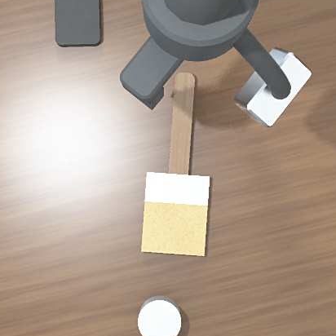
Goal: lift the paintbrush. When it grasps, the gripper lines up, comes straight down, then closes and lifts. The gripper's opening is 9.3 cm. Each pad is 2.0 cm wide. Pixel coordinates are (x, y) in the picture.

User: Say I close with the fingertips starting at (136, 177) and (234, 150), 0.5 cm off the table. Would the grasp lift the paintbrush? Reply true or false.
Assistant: true
